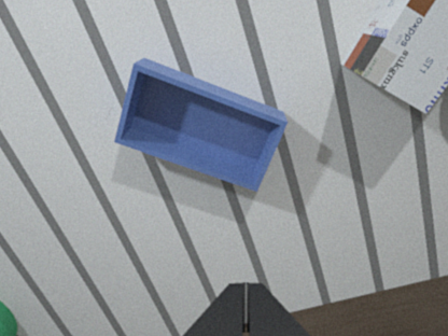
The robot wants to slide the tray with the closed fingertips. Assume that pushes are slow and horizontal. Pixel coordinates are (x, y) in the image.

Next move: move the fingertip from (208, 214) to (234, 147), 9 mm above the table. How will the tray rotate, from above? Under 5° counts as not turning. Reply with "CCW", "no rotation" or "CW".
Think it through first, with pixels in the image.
In the image, it goes mostly up.
The center of mass is at (202, 124).
The push's line passes right of the center of mass.
Pushing up, right of the center of mass, turns it counterclockwise.
Answer: CCW
